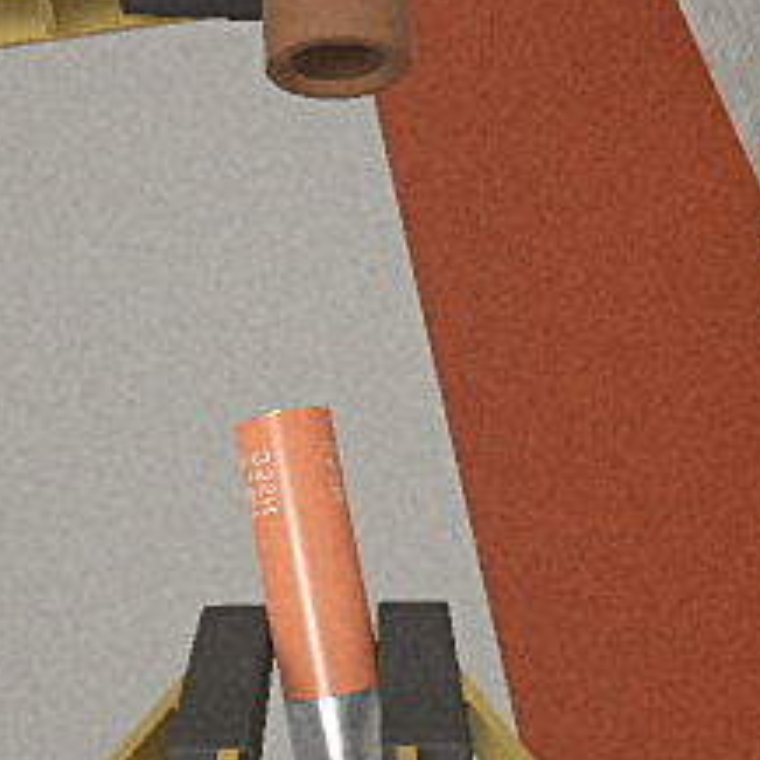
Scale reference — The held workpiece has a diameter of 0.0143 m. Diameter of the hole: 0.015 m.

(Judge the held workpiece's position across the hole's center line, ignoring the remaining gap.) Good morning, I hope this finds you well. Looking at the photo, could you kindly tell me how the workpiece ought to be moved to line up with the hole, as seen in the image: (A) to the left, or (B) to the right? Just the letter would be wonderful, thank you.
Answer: B

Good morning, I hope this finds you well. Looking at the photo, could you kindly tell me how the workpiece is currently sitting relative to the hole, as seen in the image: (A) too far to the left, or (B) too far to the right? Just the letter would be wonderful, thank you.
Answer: A

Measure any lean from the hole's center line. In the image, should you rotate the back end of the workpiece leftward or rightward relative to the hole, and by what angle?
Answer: Leftward, 9°

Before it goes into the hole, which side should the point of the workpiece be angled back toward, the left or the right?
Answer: It should be angled back toward the right.
